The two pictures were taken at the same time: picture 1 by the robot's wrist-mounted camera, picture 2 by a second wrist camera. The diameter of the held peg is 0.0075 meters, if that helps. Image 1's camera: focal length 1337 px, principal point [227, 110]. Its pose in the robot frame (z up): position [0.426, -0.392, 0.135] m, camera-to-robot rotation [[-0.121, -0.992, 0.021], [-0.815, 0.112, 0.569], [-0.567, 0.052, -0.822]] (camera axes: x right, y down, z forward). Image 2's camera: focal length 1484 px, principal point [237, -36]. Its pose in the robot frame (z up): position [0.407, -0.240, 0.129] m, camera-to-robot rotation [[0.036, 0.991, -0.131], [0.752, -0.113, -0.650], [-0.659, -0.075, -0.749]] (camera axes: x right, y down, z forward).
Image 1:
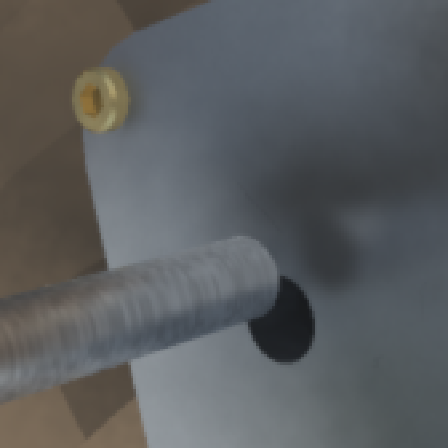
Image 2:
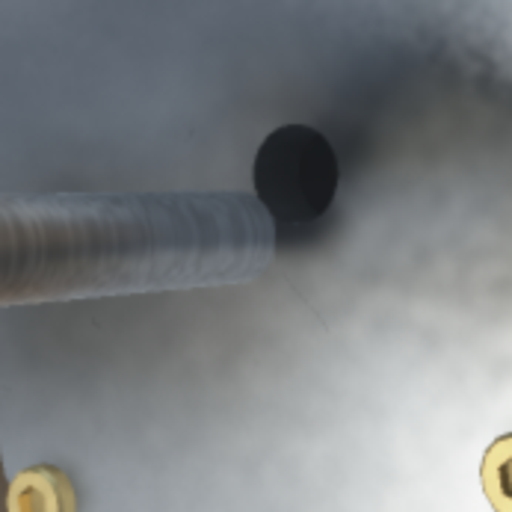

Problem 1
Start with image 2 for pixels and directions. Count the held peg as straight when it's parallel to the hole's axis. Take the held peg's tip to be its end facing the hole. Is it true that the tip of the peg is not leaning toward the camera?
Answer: No
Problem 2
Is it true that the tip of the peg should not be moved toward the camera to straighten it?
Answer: Yes
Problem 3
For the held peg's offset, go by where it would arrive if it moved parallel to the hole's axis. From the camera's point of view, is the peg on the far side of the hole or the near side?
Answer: The far side
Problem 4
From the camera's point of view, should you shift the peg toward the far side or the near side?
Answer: The near side
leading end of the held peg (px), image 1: [245, 277]
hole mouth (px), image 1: [279, 319]
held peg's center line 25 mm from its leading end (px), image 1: [42, 338]
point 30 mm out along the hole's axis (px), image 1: [34, 395]
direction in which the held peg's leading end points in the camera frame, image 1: [0.63, -0.09, 0.77]
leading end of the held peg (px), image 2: [238, 236]
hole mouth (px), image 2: [294, 173]
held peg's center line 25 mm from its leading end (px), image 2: [26, 248]
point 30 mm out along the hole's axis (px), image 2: [70, 177]
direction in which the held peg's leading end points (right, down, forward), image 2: [0.59, 0.11, 0.80]
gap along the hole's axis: 6.0 mm
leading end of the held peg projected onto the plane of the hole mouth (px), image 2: [276, 233]
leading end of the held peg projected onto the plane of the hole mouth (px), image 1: [288, 266]
